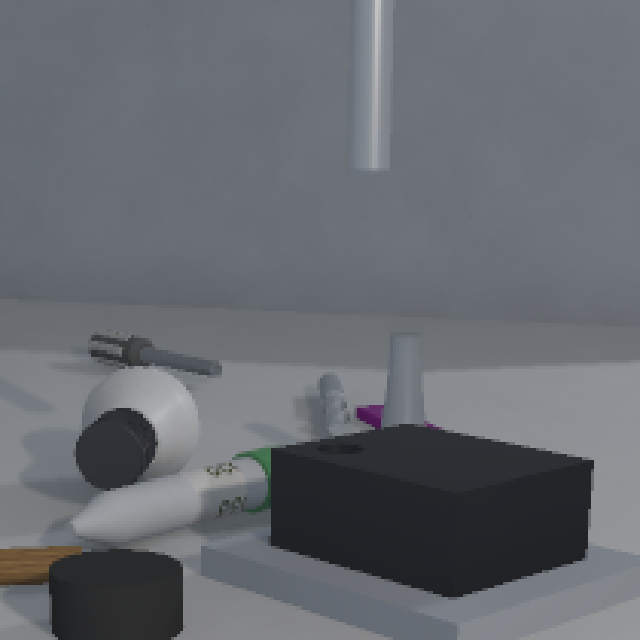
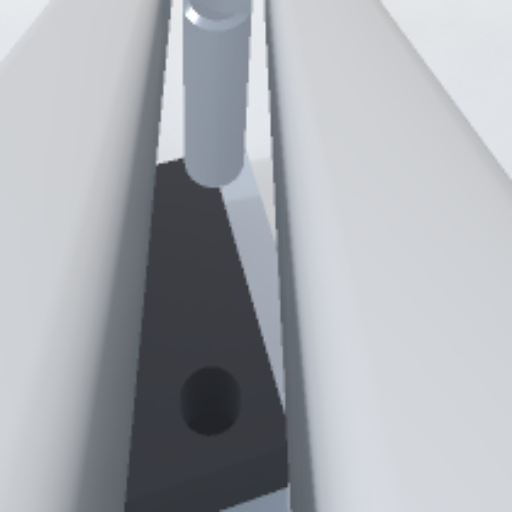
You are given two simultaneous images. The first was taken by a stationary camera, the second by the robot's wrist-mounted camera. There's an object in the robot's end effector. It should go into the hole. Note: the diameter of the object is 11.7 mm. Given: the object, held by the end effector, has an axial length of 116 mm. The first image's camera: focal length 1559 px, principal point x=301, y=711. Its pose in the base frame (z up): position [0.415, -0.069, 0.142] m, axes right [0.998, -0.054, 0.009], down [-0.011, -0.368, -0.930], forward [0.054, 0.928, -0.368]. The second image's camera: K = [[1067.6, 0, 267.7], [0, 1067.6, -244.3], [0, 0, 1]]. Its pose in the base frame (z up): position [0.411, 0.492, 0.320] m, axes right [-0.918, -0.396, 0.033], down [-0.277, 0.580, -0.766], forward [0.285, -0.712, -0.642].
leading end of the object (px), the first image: x=369, y=172
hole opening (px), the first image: x=340, y=448
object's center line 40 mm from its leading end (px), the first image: x=372, y=16
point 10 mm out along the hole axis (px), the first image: x=340, y=416
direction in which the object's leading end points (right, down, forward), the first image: [0.00, 0.93, 0.38]
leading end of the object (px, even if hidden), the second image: x=214, y=162
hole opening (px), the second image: x=210, y=400
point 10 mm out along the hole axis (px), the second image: x=210, y=383
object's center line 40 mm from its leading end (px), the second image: x=216, y=41
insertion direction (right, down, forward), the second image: [-0.03, 0.77, 0.64]
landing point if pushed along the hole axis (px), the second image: x=214, y=334
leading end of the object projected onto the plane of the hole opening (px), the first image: x=362, y=458
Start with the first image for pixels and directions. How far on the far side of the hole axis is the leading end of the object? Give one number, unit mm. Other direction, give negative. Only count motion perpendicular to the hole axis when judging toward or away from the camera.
-13.1
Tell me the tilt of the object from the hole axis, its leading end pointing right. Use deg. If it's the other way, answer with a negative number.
0.2
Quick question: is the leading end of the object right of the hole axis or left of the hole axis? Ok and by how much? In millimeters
right, 6.8 mm
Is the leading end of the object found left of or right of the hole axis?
right
